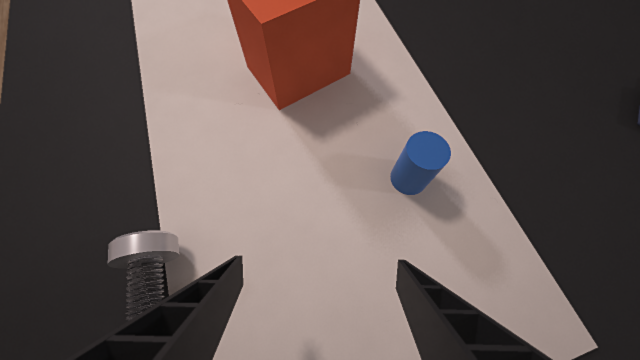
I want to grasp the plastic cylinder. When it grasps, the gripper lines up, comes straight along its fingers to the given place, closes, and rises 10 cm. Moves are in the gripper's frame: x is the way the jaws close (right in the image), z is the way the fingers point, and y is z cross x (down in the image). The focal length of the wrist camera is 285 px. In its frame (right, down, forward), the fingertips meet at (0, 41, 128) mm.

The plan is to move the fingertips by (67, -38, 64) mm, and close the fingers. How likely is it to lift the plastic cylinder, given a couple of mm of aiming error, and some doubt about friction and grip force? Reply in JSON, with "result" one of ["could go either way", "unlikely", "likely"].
{"result": "could go either way"}

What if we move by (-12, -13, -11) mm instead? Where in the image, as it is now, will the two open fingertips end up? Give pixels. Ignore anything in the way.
(204, 254) and (376, 258)

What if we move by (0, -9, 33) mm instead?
(258, 226) and (383, 229)

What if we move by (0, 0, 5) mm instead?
(246, 264) and (393, 268)

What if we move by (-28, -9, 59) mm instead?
(225, 210) and (331, 213)

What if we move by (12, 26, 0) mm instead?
(269, 321) and (417, 325)

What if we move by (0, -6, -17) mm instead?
(230, 278) and (408, 283)

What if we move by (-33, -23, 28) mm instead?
(193, 201) and (323, 204)

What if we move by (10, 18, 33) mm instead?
(276, 270) and (397, 273)
